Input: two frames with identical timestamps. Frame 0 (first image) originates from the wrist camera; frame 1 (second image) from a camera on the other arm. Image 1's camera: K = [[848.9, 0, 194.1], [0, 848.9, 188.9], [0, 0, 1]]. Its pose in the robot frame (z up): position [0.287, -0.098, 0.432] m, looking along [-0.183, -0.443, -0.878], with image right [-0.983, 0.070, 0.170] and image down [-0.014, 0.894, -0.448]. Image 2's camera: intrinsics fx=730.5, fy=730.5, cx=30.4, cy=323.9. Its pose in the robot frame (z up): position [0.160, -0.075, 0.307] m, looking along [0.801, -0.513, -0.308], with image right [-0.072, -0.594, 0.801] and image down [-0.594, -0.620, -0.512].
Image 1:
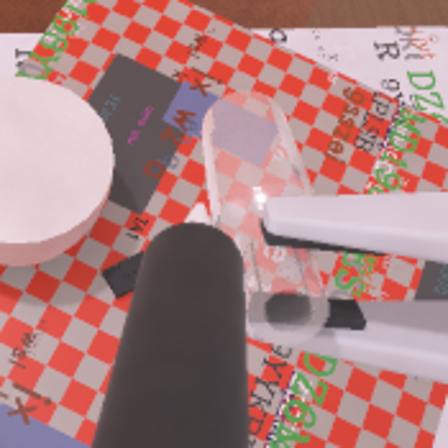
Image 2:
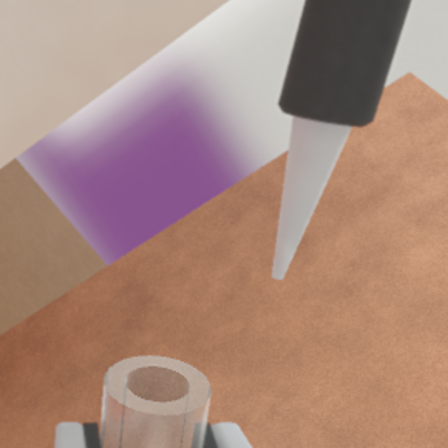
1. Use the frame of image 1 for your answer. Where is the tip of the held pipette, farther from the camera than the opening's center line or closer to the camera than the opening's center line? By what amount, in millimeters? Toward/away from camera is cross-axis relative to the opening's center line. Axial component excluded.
closer, 28.5 mm
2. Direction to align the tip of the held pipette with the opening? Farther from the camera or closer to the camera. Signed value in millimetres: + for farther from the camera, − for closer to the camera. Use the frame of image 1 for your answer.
28.5
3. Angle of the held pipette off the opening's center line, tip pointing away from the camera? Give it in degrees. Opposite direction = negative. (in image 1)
9
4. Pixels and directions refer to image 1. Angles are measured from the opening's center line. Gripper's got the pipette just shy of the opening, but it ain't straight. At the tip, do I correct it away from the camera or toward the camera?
Toward
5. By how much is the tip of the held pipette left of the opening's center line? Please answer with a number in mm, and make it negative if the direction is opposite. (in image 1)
12.2
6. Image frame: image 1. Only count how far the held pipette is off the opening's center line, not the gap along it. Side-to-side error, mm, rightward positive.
-12.2 mm
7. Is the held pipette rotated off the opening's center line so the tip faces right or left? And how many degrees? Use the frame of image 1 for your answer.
right, 3 degrees
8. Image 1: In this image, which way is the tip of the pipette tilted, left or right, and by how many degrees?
Right, 3 degrees
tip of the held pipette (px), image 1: (199, 207)
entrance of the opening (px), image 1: (288, 311)
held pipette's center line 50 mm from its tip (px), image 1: (183, 350)
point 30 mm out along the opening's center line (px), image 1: (314, 417)
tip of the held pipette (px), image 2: (277, 277)
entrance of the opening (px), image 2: (157, 383)
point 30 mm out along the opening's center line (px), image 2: (179, 187)
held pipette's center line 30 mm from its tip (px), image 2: (330, 93)
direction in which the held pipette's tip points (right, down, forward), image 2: [-0.14, 0.91, 0.40]
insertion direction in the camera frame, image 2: [-0.01, 0.87, 0.49]
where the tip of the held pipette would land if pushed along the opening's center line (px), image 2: (269, 315)
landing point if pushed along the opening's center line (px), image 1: (198, 189)
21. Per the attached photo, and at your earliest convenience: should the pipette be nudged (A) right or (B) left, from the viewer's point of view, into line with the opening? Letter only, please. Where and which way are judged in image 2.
B
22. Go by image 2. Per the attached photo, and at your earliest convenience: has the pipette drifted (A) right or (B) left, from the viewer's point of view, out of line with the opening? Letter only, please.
A
